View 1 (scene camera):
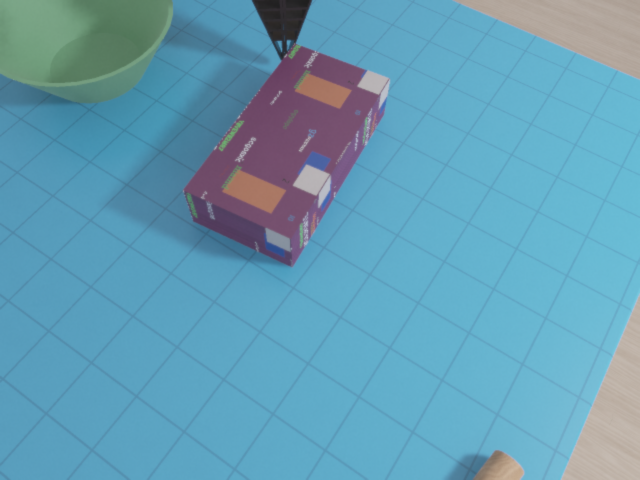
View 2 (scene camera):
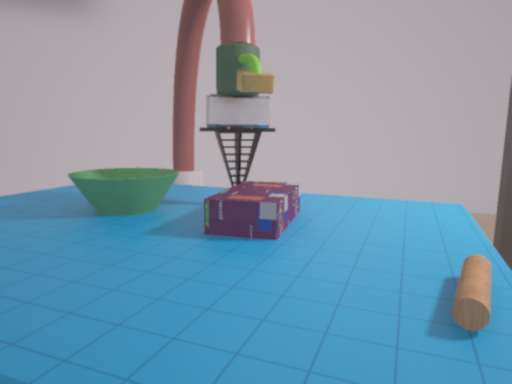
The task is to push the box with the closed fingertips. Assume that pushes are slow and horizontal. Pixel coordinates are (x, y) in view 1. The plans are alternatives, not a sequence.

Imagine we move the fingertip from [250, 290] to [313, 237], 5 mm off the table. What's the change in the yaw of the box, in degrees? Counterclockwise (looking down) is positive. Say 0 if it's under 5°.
17

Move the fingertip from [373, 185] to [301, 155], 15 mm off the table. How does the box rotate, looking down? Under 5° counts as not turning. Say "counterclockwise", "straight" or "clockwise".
straight

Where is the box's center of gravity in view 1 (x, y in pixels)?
[293, 148]

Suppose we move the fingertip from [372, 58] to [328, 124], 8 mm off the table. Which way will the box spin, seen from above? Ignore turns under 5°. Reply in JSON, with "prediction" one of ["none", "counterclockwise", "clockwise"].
{"prediction": "none"}

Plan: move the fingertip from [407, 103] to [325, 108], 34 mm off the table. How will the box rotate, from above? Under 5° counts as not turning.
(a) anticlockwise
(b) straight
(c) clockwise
a

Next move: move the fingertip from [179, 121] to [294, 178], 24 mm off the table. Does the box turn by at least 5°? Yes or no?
Yes

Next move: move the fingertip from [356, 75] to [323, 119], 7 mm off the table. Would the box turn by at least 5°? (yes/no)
no

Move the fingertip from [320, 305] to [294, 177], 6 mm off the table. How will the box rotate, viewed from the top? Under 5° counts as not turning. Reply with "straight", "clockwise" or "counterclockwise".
clockwise

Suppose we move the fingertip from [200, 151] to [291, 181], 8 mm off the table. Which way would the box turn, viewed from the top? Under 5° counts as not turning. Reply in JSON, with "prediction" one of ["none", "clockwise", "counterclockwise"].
{"prediction": "counterclockwise"}

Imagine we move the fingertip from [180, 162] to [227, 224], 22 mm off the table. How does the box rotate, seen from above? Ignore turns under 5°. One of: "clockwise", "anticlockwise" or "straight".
anticlockwise
